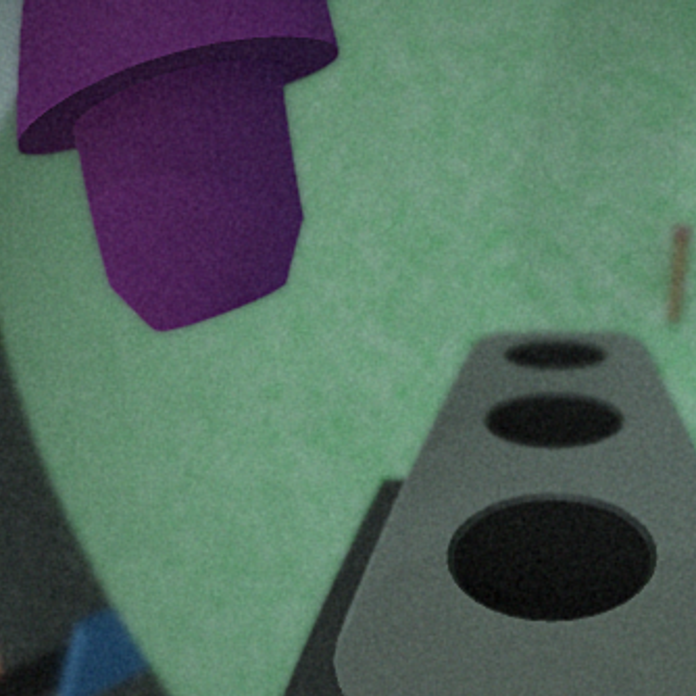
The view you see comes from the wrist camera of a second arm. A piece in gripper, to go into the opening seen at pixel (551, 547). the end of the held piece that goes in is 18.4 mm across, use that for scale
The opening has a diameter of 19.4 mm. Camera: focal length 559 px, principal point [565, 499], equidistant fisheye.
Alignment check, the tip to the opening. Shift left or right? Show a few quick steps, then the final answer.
Tip at [219, 303], opening at [551, 547]
Gap along the axis ≈ 25.7 mm
Pushed straight in, it lands at [278, 541]
Its miss has a component of 271.4 px left
Scale that way ≈ 9.85 px/mm
Offset = 271.4 / 9.85 = 27.6 mm
So: right

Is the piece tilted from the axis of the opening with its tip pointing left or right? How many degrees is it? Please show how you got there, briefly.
Tip at [219, 303]
20 mm back along its center line: [176, 88]
If it were straight, that would be at [199, 84]
The difference has a component of 20.6 px left
At about 11.27 px/mm, that's 20.6 / 11.27 = 1.8 mm
Its rear end leans asin(1.8 / 20) = 5° that way, so its tip points right
So: right, 5 deg

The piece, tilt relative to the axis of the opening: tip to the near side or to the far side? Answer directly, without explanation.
far side

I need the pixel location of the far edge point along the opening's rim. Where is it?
[524, 497]

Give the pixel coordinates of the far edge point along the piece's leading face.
[233, 288]

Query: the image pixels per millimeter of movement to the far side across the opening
6.7

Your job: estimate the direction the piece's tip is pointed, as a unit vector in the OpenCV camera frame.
[0.06, 0.81, 0.59]

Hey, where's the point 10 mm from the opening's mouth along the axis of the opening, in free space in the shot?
[551, 456]
